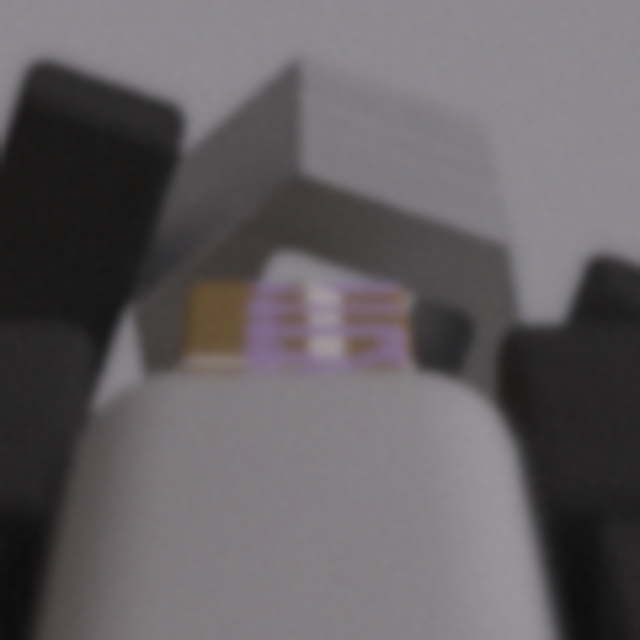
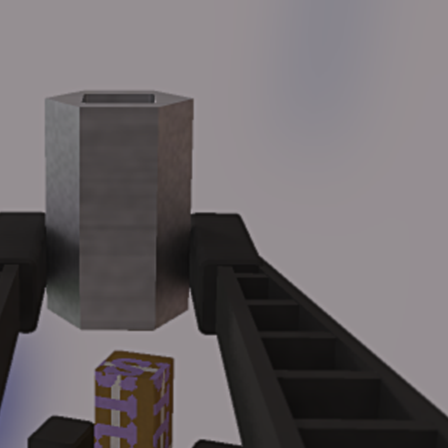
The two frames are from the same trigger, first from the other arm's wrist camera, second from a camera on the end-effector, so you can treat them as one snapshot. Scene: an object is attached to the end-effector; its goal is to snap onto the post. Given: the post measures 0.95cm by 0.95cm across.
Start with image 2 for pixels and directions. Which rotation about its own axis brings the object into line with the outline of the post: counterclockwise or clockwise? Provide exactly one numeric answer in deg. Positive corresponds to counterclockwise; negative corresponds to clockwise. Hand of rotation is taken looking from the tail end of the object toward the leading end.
-19.6
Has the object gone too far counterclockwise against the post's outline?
Yes
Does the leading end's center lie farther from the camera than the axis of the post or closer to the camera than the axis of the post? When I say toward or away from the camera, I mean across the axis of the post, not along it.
Closer
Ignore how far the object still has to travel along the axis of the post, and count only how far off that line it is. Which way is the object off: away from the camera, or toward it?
toward
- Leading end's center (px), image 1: (341, 382)
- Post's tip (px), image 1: (294, 390)
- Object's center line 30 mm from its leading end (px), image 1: (334, 244)
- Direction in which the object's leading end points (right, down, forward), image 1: [-0.03, 0.27, -0.96]
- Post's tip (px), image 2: (134, 364)
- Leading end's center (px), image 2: (117, 310)
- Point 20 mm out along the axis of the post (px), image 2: (136, 232)
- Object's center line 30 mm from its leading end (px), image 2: (118, 102)
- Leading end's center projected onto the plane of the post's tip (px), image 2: (117, 366)
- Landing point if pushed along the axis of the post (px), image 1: (343, 430)
